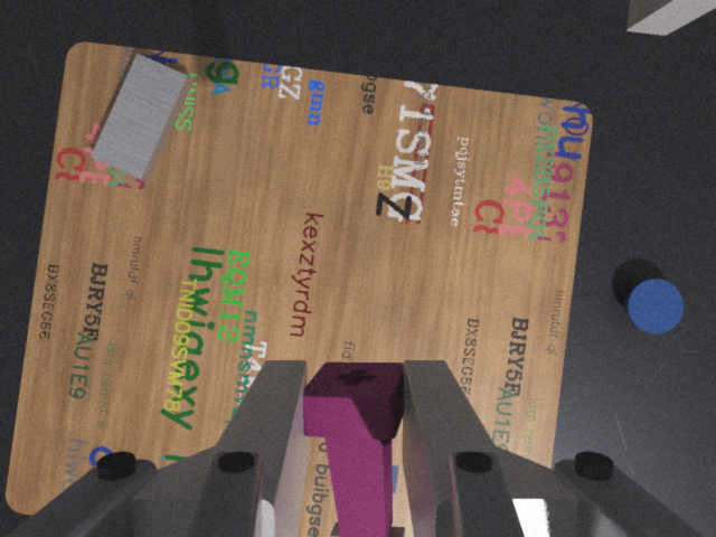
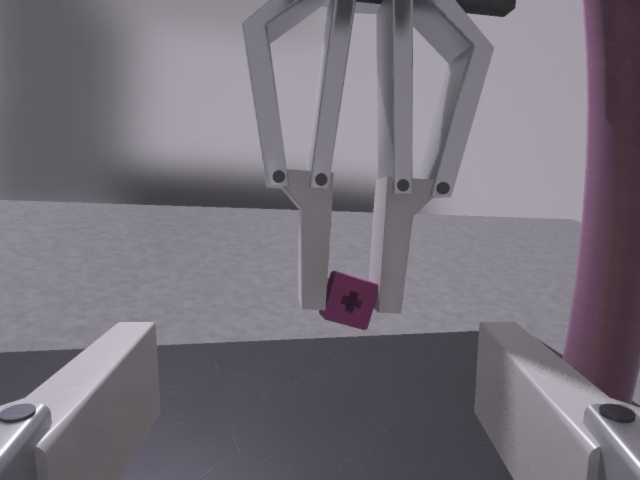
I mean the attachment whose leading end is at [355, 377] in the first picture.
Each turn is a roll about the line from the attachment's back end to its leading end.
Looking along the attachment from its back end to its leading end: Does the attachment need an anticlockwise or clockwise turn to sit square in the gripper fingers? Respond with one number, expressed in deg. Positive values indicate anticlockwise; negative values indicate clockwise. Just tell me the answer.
-13
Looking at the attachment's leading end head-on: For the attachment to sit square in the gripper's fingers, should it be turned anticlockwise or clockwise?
anticlockwise
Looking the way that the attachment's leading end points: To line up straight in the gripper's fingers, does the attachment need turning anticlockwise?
no
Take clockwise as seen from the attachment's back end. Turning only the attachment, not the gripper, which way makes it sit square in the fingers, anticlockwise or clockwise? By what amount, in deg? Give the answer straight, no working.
clockwise, 13 degrees
